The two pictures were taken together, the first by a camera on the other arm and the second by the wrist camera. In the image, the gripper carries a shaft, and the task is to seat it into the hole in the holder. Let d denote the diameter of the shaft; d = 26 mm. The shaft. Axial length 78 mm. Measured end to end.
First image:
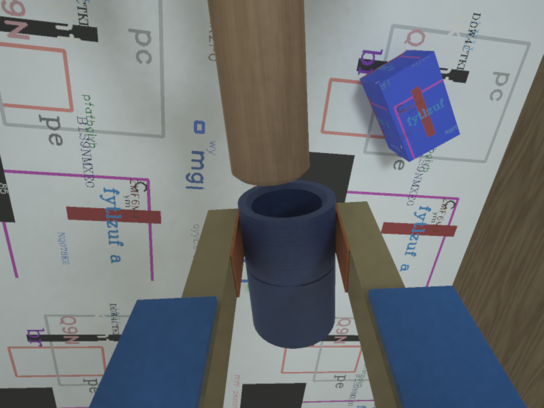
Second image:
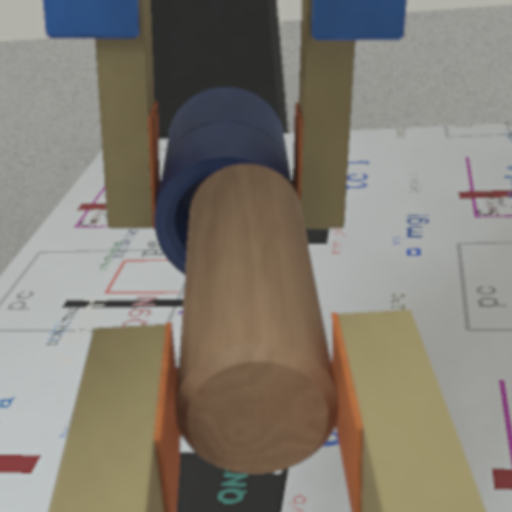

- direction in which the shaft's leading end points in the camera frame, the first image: [0.08, 0.89, 0.44]
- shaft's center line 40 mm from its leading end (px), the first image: (259, 41)
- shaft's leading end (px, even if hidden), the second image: (245, 213)
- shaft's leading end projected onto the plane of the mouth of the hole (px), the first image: (273, 211)

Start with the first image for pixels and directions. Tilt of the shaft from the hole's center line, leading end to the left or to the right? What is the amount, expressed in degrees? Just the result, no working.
0 degrees

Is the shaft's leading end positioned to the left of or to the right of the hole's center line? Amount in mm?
left, 4.8 mm

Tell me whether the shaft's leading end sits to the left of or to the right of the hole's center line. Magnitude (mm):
left, 4.8 mm
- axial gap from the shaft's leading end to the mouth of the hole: 14.5 mm
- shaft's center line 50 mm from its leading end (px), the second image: (252, 325)
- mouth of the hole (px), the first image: (286, 198)
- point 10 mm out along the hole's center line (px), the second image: (226, 242)
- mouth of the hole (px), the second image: (226, 225)
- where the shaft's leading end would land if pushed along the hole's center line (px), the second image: (244, 188)

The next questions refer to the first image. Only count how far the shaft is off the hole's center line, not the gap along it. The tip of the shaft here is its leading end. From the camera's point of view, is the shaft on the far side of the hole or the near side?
The near side
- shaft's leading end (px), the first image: (270, 172)

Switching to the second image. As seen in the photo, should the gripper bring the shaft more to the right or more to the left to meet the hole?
It should bring it more to the left.

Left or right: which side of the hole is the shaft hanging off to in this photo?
right
